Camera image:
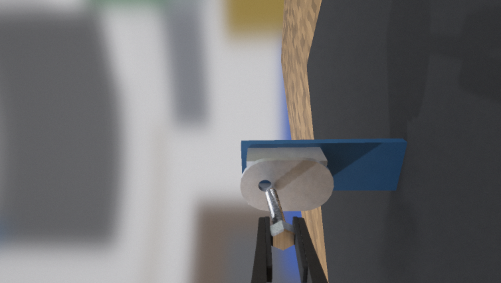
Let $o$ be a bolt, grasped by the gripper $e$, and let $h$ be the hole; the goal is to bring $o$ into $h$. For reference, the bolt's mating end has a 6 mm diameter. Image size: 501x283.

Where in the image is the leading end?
(270, 192)
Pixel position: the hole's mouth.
(265, 185)
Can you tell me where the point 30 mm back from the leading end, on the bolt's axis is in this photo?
(281, 232)
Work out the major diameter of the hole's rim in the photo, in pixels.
14 px
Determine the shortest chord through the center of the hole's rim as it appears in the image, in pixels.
12 px
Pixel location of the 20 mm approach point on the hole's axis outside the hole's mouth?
(266, 210)
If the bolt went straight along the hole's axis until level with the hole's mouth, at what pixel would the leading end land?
(270, 191)
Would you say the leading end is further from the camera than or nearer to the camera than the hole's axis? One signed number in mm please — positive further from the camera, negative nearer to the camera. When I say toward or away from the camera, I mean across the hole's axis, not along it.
3
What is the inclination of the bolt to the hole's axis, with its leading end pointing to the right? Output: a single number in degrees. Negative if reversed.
-6
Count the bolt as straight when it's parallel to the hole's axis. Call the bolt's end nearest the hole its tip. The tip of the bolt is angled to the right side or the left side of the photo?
It is angled to the left side.
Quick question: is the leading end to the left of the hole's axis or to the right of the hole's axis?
Right
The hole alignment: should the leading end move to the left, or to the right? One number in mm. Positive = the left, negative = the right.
3
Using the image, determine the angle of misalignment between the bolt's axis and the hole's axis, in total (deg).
6 degrees
